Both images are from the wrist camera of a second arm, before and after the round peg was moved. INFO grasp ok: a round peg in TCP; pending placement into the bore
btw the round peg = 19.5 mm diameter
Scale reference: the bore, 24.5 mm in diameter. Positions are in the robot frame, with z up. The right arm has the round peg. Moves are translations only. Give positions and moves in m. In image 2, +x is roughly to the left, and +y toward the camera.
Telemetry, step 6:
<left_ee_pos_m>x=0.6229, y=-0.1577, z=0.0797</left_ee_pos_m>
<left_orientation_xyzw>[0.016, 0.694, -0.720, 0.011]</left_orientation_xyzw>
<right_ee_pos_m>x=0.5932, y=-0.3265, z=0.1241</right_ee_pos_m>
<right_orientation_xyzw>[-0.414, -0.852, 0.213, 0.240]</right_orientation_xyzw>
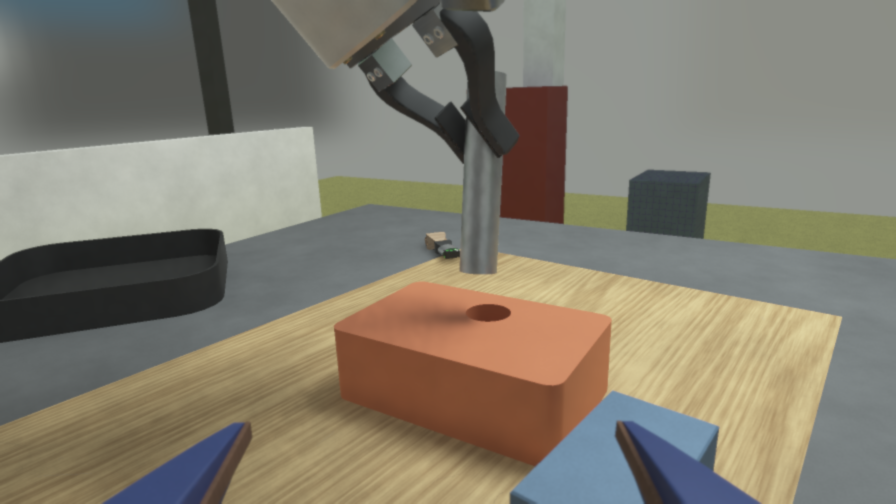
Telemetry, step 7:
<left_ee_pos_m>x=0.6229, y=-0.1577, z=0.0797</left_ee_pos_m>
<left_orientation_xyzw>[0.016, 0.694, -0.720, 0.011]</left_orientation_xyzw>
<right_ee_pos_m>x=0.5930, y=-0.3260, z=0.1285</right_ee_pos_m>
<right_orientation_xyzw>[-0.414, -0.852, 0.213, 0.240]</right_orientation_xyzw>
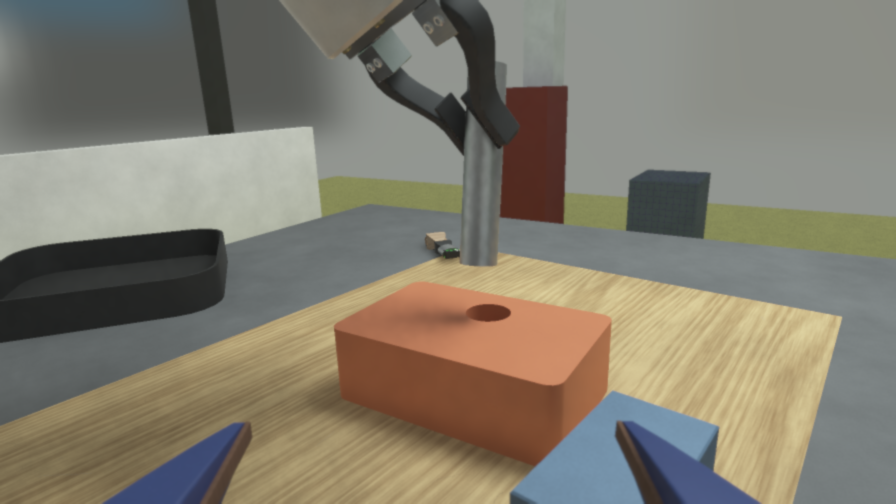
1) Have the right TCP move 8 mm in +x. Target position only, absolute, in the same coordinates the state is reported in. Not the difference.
x=0.6010, y=-0.3260, z=0.1285
